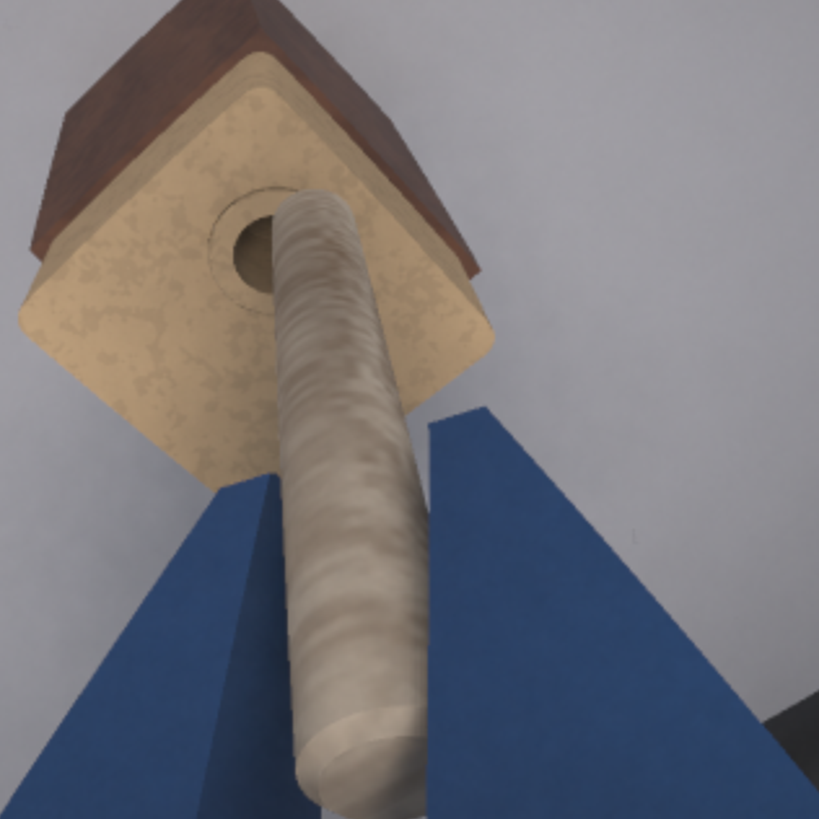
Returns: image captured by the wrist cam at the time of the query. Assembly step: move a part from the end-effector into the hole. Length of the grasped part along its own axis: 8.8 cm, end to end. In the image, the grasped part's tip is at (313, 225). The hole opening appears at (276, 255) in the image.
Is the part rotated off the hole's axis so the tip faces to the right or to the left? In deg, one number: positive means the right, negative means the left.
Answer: 0
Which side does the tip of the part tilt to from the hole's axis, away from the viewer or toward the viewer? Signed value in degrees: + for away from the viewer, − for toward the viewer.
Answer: 0
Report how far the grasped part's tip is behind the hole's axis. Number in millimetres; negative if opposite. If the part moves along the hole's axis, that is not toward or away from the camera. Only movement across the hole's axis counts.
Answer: -9.4
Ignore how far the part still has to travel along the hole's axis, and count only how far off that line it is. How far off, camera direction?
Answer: 9.4 mm too close to the camera.
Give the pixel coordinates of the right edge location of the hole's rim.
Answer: (319, 250)
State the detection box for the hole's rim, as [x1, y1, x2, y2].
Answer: [233, 215, 319, 294]
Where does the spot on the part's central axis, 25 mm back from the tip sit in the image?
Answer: (324, 305)
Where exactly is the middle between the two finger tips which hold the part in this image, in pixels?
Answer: (372, 484)
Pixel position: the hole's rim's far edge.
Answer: (280, 294)
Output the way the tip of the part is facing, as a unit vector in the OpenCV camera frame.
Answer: [-0.08, -0.54, 0.84]
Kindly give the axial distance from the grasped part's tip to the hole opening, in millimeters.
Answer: 13.4
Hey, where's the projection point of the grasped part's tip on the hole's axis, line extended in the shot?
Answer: (278, 292)
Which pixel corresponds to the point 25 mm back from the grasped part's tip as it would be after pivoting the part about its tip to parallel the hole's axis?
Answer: (326, 305)
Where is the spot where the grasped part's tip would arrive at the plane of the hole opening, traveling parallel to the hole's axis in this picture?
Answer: (307, 192)
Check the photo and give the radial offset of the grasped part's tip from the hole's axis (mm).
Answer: 11.0
